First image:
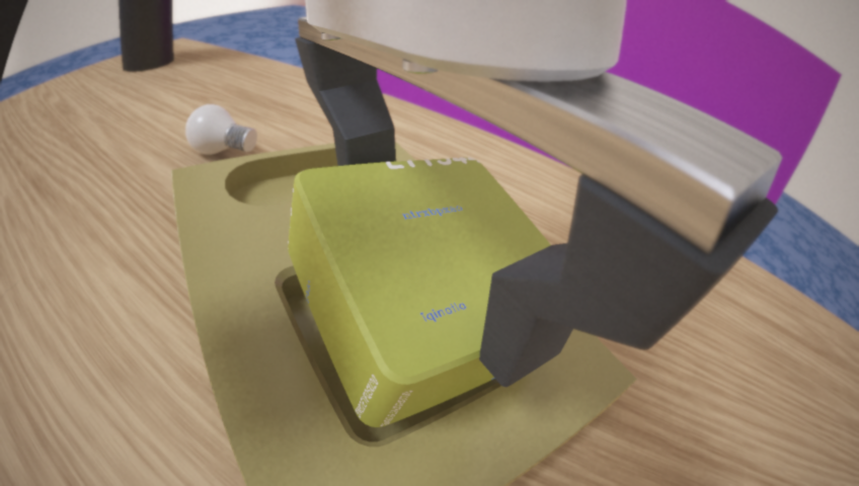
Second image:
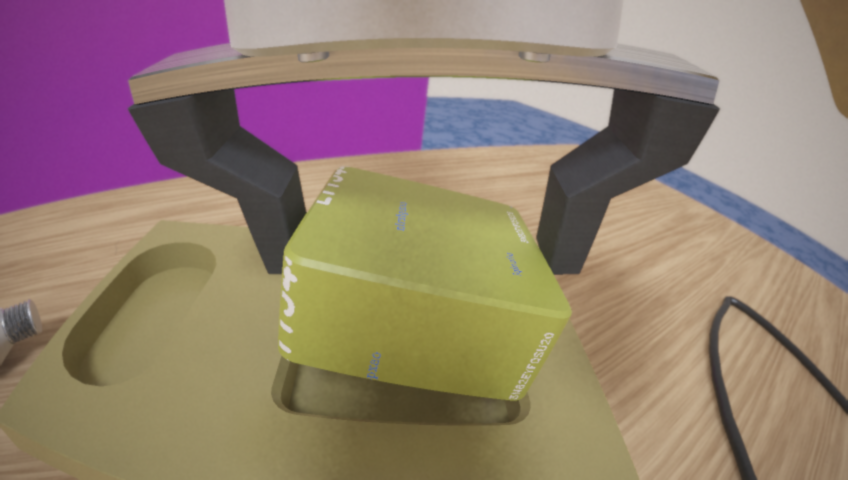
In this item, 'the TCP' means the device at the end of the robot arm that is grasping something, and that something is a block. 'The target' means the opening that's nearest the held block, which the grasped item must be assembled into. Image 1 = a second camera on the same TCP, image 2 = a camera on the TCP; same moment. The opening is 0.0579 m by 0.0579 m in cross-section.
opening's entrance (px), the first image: (407, 316)
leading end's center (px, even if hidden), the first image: (416, 301)
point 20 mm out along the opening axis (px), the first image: (420, 265)
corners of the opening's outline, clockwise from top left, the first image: (277, 274), (435, 234), (543, 354), (363, 445)
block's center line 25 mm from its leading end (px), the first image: (446, 238)
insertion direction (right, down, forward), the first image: [-0.19, 0.76, 0.62]
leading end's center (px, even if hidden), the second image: (408, 309)
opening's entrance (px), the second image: (403, 330)
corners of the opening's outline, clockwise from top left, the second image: (318, 265), (488, 277), (526, 417), (275, 404)
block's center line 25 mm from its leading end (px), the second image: (432, 226)
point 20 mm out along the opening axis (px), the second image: (409, 271)
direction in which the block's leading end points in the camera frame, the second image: [-0.25, 0.87, 0.43]
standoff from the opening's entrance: 7.0 mm
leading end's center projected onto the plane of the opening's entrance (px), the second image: (405, 328)
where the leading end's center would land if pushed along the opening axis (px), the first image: (411, 317)
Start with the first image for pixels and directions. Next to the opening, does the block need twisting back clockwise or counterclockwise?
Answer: counterclockwise
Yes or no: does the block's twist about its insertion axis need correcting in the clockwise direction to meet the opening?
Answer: No
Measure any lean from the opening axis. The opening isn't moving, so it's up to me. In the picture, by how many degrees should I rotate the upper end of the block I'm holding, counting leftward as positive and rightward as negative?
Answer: 7.3°
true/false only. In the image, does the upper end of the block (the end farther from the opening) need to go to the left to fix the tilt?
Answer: true
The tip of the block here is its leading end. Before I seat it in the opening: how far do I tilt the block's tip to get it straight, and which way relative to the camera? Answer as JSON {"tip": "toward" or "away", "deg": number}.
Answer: {"tip": "toward", "deg": 4.5}
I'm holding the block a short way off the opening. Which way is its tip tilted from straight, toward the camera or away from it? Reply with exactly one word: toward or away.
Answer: away
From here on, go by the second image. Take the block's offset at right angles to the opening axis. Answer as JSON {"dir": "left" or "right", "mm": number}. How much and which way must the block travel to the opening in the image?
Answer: {"dir": "left", "mm": 0.6}
